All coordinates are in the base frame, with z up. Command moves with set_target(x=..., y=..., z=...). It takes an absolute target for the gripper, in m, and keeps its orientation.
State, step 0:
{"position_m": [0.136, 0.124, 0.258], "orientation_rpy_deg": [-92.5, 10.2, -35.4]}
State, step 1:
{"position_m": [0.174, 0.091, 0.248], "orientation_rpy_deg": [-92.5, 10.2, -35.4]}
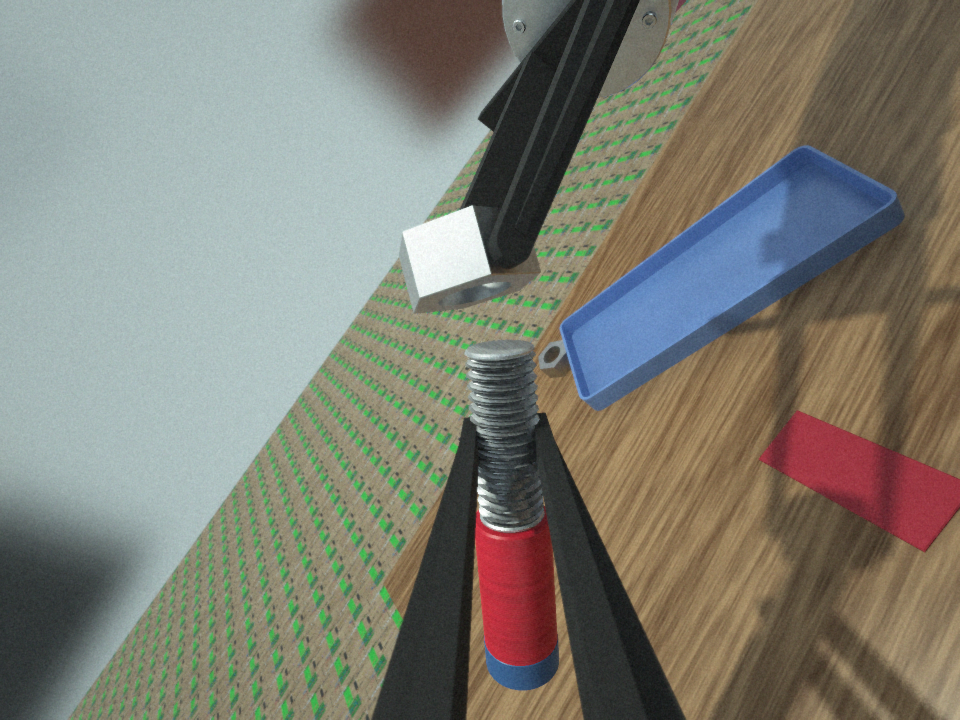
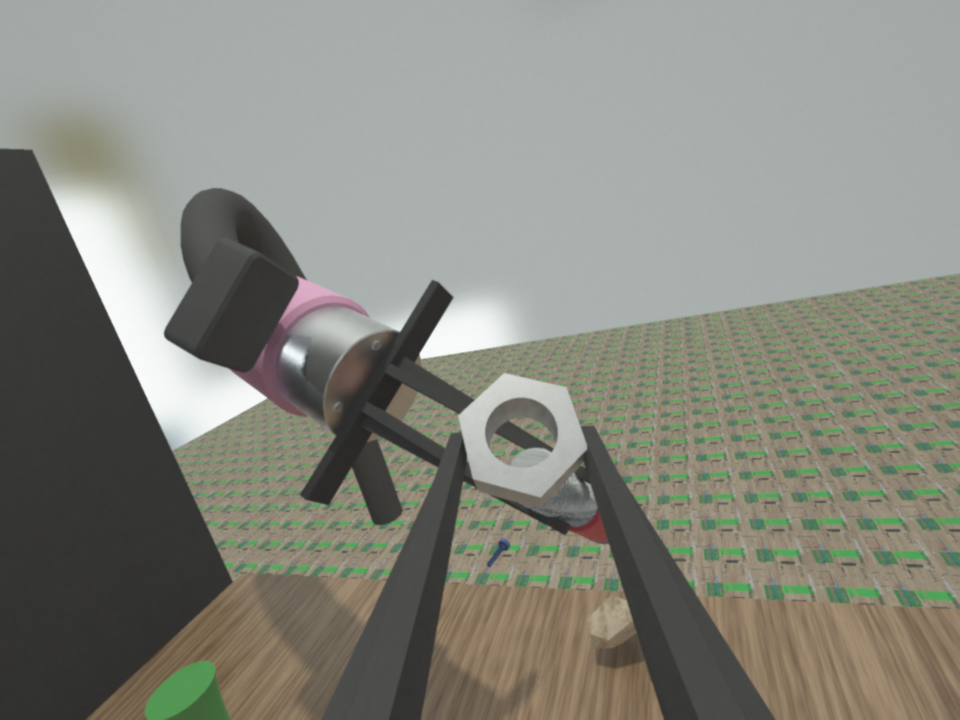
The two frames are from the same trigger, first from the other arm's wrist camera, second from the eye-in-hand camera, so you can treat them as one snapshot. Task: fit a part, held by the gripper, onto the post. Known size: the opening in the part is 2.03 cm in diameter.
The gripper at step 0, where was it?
[0.136, 0.124, 0.258]
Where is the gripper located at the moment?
[0.174, 0.091, 0.248]
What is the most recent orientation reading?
[-92.5, 10.2, -35.4]
